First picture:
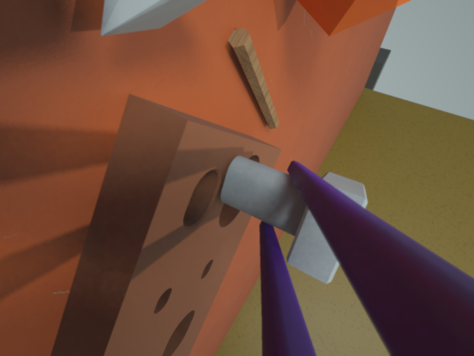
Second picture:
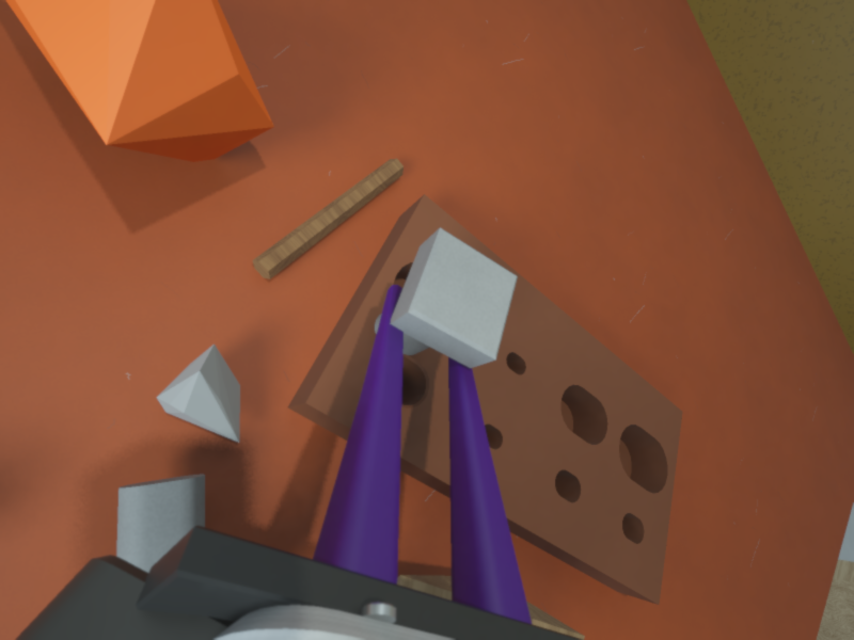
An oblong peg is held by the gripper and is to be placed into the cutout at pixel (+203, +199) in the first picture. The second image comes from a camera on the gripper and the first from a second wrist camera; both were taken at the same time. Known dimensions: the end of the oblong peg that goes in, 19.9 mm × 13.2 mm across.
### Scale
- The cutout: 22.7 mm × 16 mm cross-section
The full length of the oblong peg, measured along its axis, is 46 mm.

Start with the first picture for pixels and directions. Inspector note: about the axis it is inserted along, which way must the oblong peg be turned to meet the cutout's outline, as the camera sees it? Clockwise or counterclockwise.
clockwise
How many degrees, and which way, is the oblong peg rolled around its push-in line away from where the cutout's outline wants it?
5° counterclockwise.
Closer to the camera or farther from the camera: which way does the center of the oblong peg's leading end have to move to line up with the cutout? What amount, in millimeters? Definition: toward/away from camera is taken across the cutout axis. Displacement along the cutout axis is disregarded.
Closer, 10 mm
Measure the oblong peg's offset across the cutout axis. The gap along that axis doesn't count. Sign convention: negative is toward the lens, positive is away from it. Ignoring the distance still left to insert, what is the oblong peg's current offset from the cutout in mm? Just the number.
10
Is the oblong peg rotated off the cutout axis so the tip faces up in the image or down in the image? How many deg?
Down, 4°
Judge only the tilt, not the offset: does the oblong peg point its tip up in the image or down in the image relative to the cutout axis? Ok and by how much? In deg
Down, 4°
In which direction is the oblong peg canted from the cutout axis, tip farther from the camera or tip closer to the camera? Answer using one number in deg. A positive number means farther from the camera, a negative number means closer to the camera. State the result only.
+1
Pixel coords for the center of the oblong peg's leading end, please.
(232, 179)
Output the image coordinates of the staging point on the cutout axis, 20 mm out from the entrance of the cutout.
(250, 227)
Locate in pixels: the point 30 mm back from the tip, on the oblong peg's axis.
(304, 210)
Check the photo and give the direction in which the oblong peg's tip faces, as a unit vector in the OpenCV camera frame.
[-0.86, -0.36, 0.37]
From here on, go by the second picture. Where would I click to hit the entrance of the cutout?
(400, 377)
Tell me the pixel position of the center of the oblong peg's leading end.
(400, 332)
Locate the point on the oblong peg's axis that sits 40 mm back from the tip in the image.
(458, 298)
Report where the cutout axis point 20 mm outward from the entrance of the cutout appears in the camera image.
(430, 370)
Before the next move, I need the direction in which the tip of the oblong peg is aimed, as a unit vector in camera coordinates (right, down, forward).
[-0.46, 0.27, 0.84]
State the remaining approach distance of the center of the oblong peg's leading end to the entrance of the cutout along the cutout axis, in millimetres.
2 mm
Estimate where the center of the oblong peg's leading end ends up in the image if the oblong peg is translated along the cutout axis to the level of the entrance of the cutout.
(397, 334)
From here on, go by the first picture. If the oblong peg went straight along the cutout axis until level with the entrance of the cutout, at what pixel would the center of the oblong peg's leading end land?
(228, 177)
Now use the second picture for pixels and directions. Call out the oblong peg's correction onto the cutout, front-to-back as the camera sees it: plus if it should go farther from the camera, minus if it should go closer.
-5 mm
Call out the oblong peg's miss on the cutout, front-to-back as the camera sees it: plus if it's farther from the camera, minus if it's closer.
+5 mm
